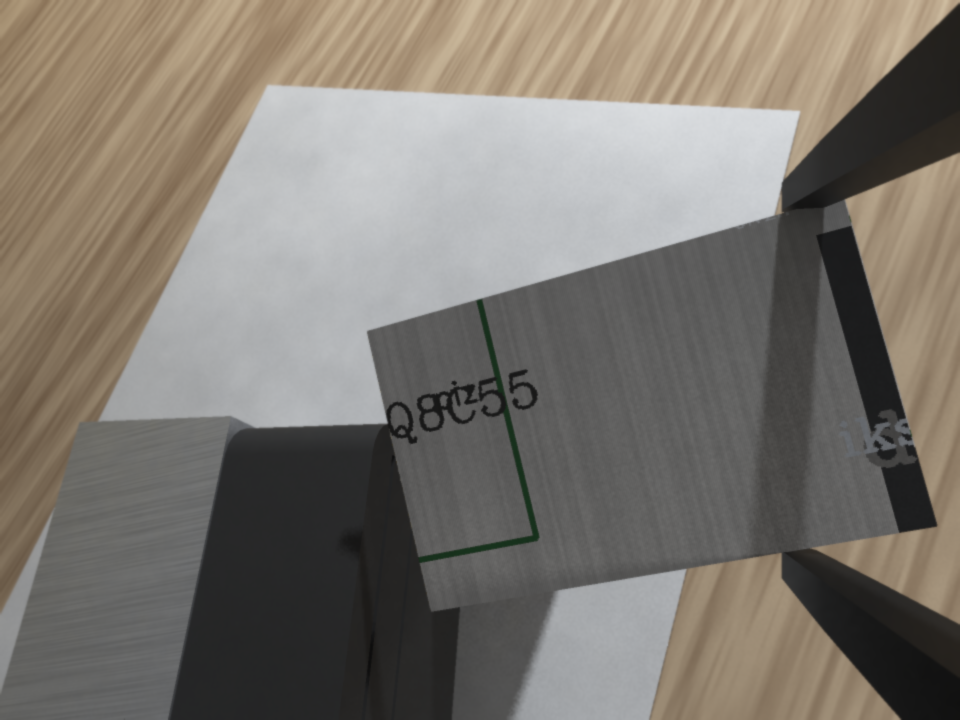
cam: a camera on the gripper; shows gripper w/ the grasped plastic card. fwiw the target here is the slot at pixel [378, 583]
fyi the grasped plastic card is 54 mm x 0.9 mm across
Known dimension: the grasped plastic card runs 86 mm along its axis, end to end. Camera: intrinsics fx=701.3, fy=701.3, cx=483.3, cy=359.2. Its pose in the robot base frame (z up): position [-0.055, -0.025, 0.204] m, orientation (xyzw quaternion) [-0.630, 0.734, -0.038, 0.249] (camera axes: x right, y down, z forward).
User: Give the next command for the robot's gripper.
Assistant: Tilt the grasped plastic card's rear end 11.3° down in the image, pivoting on its tip. Turn it 21.7° clockwise, as seen from its rear end. Move the grasped plastic card 22.1 mm down in the image and 16.2 mm away from the camera. Then guide it straight in.
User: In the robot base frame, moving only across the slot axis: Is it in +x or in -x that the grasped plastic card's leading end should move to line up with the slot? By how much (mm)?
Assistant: 19.3 mm -x
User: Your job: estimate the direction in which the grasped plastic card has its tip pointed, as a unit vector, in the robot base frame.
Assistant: [-0.04, 1.00, -0.01]
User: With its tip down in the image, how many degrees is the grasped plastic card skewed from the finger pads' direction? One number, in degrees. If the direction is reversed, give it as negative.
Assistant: 14.1
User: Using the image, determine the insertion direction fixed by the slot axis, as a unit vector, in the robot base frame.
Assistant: [0.16, 0.99, 0.00]
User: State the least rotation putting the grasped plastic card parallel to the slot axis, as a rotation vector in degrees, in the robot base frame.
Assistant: [1, 0, -11]
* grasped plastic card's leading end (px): (398, 469)
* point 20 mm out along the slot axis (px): (469, 587)
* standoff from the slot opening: 11.1 mm
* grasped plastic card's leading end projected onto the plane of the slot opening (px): (346, 469)
